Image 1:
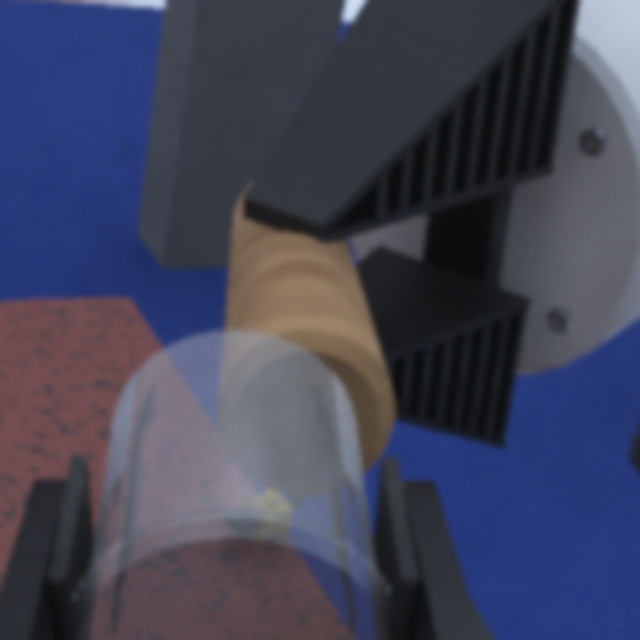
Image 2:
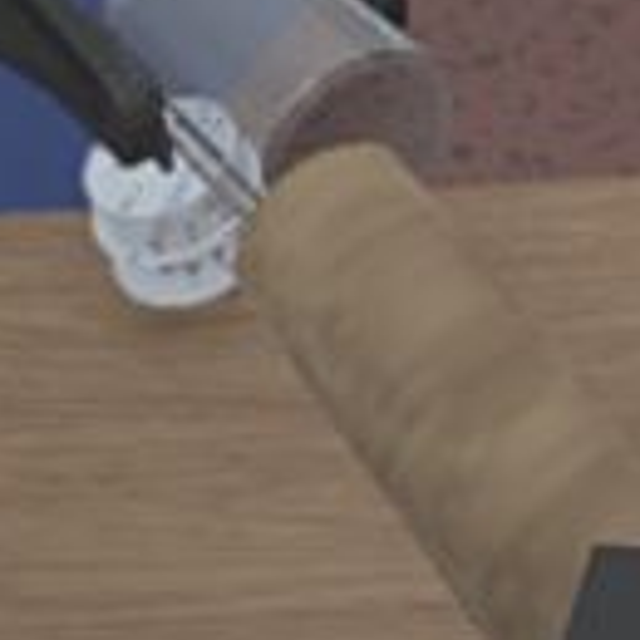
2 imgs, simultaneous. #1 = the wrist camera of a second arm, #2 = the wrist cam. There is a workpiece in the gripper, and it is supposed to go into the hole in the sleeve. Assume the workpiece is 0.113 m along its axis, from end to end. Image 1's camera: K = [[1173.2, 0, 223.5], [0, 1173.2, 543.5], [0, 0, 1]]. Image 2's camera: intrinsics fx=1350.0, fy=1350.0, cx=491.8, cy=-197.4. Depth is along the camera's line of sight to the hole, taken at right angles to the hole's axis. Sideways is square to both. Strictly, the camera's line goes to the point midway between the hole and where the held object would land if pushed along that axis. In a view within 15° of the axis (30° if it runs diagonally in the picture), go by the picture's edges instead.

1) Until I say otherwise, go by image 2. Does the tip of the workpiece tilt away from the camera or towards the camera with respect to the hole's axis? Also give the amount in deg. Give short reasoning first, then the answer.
If it were straight, the workpiece would be seen about 50° from end-on
It's seen about 60° from end-on
Its back end leans 60 - 50 = 10° away from the camera, so its tip points towards the camera
Answer: towards, 10°
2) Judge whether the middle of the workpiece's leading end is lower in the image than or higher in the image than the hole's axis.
lower
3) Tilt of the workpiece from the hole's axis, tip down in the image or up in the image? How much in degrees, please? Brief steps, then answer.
Tip at (309, 208)
30 mm back along its center line: (474, 419)
If it were straight, that would be at (478, 379)
The difference has a component of 33.9 px down in the image
At about 10.93 px/mm, that's 33.9 / 10.93 = 3.1 mm
Its back end leans asin(3.1 / 30) = 6° that way, so its tip points up in the image
Answer: up, 6°
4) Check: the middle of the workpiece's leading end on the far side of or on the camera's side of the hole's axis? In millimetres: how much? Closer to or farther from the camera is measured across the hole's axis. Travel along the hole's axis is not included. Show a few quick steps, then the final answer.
Image 2: tip at (309, 208), hole at (357, 157)
Image 1: tip at (306, 421), hole at (234, 436)
Let g be the gap along the axis, d the offset away from image 2's camera, and s the offset downward in image 2
s ≈ 7.7 mm
In image 2 it looks -0.4 mm out along the axis: 0.76 g + 0.65 d - 0.02 s = -0.4
In image 1 it looks 1.9 mm out along the axis: 0.55 g - 0.74 d - 0.39 s = 1.9
Solving: g = 3.3 mm, d = -4.2 mm
Answer: camera's side, 4.2 mm
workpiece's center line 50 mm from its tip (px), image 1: (294, 306)
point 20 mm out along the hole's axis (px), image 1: (234, 353)
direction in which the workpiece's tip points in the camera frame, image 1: [-0.02, 0.46, -0.89]
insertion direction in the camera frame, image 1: [-0.01, 0.62, -0.78]
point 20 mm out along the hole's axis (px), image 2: (464, 255)
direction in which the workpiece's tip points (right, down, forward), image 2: [-0.62, -0.51, 0.60]
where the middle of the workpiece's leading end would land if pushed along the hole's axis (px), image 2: (293, 192)
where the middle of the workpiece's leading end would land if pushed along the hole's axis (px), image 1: (307, 436)
